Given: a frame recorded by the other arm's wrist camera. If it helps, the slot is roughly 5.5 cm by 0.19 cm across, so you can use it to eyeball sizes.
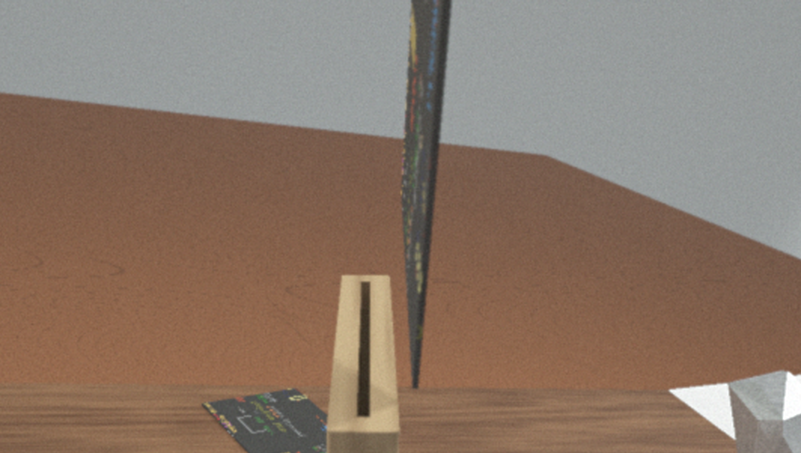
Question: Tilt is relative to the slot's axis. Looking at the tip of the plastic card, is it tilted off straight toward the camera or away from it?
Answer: Away

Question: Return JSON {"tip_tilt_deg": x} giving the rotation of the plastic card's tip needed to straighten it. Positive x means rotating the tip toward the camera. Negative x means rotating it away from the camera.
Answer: {"tip_tilt_deg": 17}

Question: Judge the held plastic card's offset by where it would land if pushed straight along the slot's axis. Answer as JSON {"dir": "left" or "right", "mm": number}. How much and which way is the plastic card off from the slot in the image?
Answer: {"dir": "right", "mm": 7.0}

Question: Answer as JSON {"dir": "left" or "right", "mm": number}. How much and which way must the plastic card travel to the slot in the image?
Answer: {"dir": "left", "mm": 7.0}

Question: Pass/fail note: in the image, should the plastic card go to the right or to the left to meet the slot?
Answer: To the left

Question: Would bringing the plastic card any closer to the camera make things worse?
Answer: No

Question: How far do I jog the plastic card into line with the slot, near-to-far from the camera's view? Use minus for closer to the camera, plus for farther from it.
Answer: -4.2 mm

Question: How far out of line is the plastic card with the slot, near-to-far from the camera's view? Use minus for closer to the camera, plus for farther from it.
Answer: +4.2 mm
